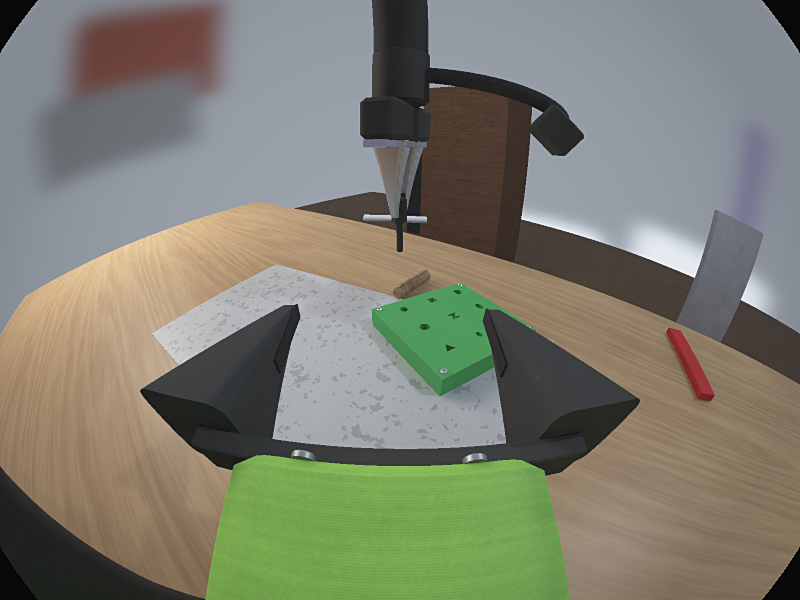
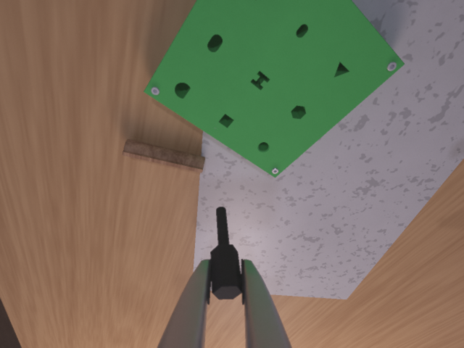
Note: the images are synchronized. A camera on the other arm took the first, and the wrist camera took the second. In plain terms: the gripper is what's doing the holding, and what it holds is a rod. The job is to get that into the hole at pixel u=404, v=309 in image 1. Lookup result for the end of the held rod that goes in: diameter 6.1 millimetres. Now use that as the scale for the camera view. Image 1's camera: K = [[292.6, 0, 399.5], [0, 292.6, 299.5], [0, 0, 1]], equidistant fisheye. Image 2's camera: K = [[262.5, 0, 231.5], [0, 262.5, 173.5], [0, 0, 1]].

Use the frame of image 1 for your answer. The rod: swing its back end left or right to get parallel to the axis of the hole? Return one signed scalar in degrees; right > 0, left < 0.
2

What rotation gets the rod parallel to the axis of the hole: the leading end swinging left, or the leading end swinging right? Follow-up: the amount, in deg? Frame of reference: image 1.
2° left

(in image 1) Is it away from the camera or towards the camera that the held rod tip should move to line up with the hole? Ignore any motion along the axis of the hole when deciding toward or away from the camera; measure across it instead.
Towards

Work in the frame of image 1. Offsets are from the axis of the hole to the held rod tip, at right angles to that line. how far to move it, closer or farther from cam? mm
closer, 32 mm

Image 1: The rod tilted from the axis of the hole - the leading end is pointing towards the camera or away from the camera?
Away

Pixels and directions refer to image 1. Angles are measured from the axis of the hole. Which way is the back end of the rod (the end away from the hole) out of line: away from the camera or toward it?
Toward it
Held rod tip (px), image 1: (399,251)
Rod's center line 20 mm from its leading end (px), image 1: (399,231)
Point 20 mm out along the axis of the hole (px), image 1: (404,290)
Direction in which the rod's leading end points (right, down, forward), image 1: [0.02, 0.82, 0.57]
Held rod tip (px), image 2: (220,209)
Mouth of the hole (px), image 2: (263,147)
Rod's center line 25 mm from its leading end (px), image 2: (223,243)
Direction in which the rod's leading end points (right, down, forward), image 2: [-0.09, -0.62, 0.78]
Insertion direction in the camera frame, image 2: [0.00, -0.62, 0.78]
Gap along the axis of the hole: 45 mm
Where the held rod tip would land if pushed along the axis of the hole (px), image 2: (222,165)
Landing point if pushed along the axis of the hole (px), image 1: (399,292)

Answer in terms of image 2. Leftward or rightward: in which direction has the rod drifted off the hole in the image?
Leftward

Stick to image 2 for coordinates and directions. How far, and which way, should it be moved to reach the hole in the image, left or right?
30 mm right
